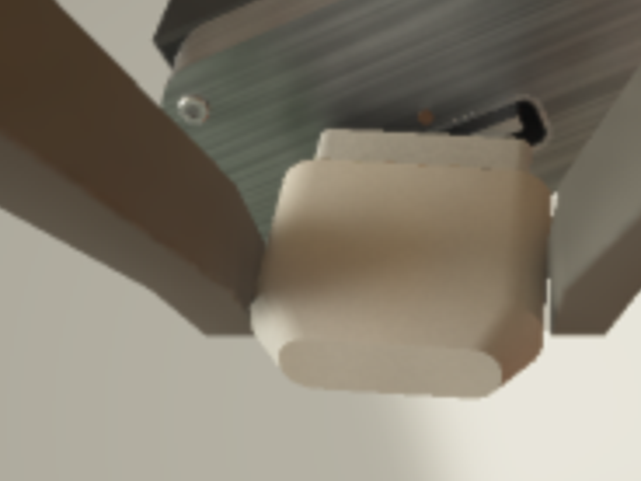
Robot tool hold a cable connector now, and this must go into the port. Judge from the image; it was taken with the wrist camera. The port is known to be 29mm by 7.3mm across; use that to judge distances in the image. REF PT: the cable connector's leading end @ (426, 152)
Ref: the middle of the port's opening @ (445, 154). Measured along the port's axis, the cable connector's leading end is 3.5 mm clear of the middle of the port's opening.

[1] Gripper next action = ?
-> Tilt the cable connector's back end 5 degrees to the right and 10 degrees nearer to the camera, pivoting on its leading end. Turn it 23 degrees anticlockwise, as seen from its back end. Move the cable connector 2.6 mm to the right and 2.2 mm further from the camera. Then guide it straight in.
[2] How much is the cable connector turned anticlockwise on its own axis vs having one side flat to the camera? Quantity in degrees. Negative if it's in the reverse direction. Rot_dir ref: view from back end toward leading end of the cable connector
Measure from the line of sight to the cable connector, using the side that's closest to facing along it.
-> 10
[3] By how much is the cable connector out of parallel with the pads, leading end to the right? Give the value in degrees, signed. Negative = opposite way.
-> 5
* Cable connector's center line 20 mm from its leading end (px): (408, 257)
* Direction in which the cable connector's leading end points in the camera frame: [0.08, -0.80, 0.60]
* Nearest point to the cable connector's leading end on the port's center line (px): (444, 167)
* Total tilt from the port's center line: 11 degrees
